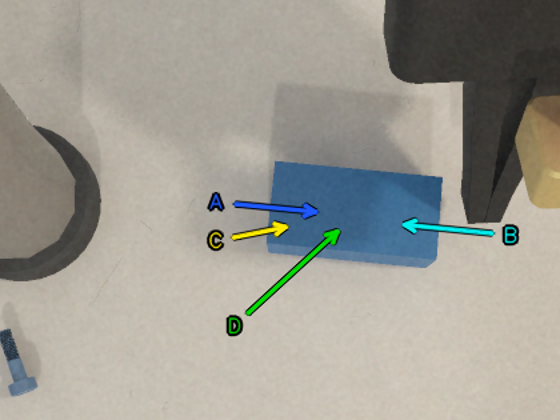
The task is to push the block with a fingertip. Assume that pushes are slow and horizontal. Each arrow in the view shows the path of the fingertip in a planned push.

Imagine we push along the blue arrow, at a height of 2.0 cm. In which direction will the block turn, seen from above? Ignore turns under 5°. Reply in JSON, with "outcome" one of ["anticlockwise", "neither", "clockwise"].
{"outcome": "neither"}
